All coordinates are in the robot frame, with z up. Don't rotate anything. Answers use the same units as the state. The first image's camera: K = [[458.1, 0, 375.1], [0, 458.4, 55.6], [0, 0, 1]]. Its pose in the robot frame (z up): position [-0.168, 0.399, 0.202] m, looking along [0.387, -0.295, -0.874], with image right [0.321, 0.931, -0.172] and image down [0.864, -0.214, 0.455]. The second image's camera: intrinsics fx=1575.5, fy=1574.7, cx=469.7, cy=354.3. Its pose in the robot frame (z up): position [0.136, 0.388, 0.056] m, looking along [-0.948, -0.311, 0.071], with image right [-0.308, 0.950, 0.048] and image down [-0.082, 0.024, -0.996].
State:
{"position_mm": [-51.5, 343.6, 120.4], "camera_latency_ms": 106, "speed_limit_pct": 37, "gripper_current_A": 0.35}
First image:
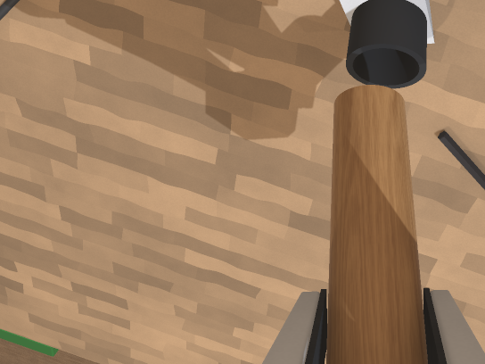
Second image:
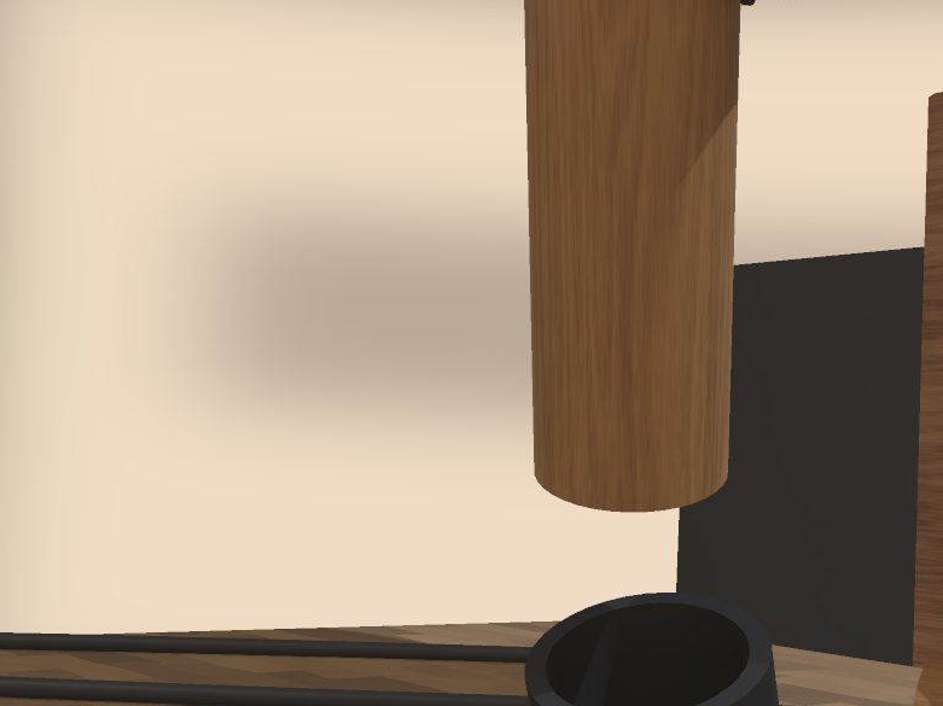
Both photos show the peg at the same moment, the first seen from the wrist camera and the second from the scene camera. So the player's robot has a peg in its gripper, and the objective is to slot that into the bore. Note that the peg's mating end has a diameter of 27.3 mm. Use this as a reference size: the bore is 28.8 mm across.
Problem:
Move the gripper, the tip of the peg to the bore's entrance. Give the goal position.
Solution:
[-53.2, 346.6, 94.2]

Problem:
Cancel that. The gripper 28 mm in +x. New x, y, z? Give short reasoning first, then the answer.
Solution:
Now at [-51.5, 343.6, 120.4]
Move by [28.0, 0.0, 0.0]
x: -51.5 + 28.0 = -23.5
y: 343.6 + 0.0 = 343.6
z: 120.4 + 0.0 = 120.4
So: [-23.5, 343.6, 120.4]
